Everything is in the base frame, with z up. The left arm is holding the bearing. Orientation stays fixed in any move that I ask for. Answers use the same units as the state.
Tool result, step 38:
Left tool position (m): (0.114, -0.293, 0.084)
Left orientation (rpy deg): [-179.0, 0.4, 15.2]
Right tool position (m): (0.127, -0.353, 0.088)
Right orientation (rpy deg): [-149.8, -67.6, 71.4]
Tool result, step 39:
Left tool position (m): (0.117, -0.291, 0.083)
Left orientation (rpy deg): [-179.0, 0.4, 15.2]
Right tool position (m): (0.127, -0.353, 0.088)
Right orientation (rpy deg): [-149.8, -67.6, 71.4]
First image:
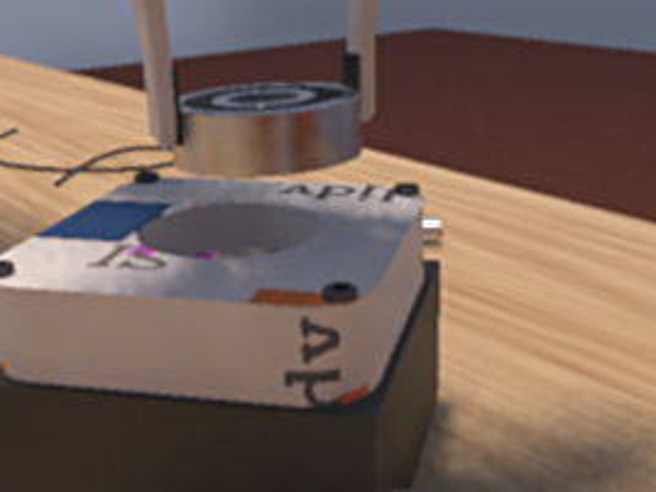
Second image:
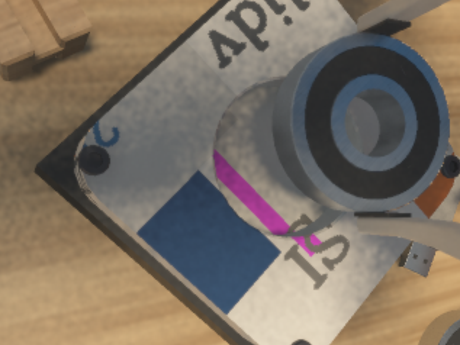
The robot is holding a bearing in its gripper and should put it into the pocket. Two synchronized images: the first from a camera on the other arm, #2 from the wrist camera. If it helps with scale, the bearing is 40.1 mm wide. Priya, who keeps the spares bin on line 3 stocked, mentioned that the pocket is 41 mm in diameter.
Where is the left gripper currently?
(0.117, -0.291, 0.083)

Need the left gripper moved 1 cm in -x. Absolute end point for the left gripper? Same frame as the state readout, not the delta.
(0.107, -0.291, 0.083)
